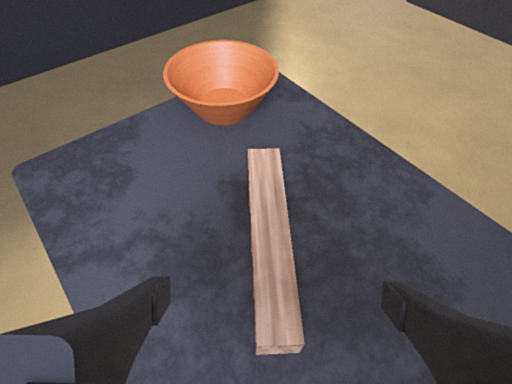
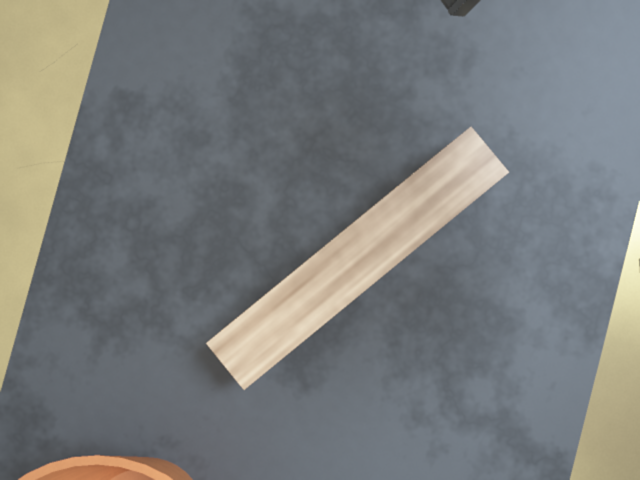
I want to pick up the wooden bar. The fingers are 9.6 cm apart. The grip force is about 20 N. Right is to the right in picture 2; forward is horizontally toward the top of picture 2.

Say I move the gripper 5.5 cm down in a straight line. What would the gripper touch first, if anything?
Nothing
